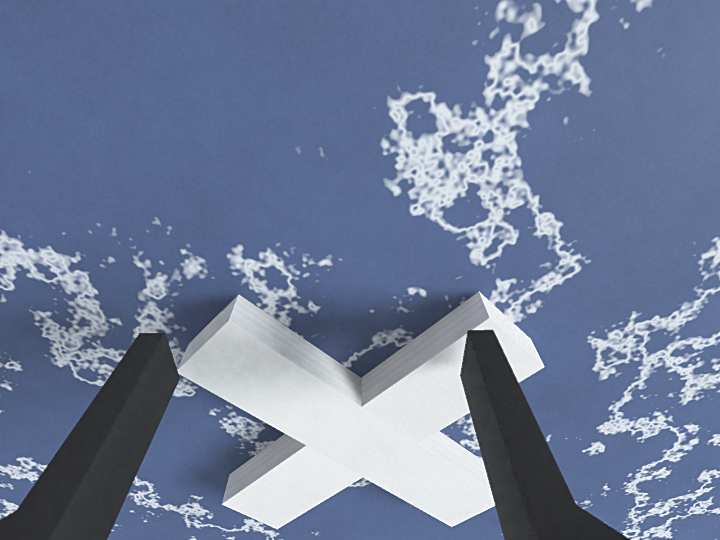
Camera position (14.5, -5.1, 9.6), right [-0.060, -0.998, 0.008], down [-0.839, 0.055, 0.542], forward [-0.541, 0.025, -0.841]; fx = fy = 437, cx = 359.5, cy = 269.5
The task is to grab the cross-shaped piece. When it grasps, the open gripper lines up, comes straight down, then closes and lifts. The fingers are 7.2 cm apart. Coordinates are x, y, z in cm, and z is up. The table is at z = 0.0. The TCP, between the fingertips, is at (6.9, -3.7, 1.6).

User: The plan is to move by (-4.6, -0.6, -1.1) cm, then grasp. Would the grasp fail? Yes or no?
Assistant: No

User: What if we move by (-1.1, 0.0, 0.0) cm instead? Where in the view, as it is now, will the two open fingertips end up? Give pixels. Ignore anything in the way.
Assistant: (185, 386) and (460, 384)

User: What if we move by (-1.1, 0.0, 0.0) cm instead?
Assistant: (185, 388) and (460, 386)
